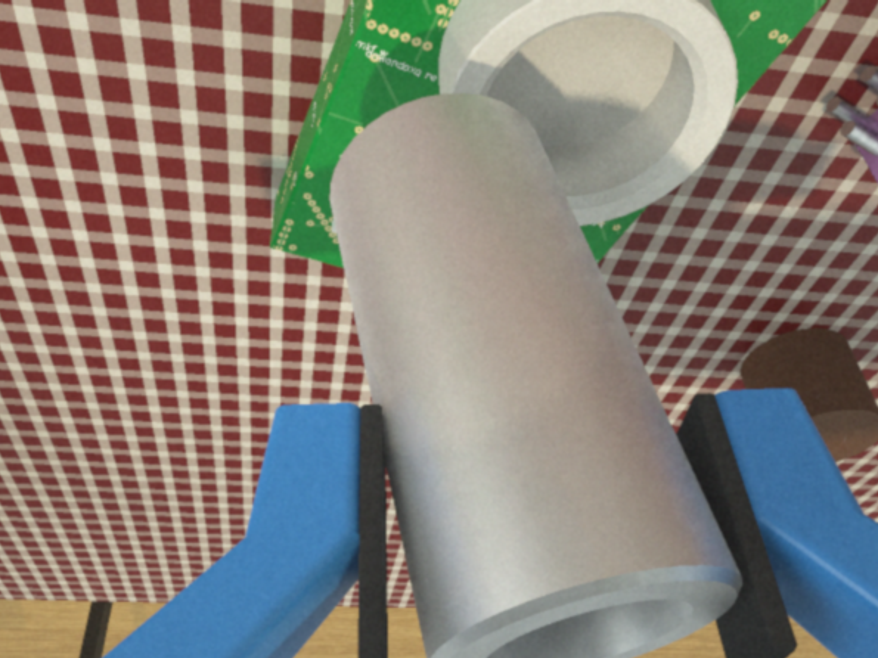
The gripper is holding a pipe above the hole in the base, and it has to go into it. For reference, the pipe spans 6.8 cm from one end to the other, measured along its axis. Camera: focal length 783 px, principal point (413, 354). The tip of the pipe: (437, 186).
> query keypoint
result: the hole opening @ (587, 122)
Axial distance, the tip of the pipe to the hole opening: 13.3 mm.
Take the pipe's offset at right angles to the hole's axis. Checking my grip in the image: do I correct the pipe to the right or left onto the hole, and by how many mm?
Right, 24.4 mm
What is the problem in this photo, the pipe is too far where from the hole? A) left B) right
A
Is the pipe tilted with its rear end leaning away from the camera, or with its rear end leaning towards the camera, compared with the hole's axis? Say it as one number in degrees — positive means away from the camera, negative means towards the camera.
4
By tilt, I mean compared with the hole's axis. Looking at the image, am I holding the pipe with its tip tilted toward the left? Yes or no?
Yes
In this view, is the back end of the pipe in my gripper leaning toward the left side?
No
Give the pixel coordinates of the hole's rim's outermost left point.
(483, 144)
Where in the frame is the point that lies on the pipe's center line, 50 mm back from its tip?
(534, 480)
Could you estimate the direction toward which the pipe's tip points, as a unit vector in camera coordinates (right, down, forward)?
[-0.20, -0.80, 0.57]
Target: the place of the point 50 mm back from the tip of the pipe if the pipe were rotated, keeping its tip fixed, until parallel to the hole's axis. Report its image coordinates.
(460, 481)
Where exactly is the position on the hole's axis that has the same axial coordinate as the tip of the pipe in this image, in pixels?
(602, 176)
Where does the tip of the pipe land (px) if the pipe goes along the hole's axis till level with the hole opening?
(433, 131)
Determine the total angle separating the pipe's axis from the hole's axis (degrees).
10°
